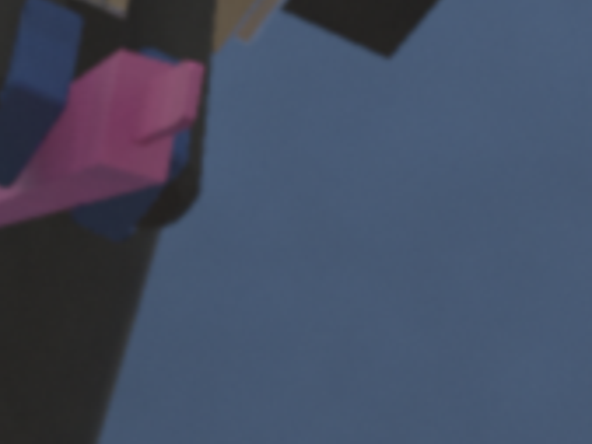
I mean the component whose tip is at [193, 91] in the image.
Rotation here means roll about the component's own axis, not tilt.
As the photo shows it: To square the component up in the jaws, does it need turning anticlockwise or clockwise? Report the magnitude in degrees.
10° clockwise

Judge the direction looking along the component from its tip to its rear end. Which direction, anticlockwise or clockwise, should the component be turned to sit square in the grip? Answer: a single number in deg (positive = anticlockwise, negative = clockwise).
-10
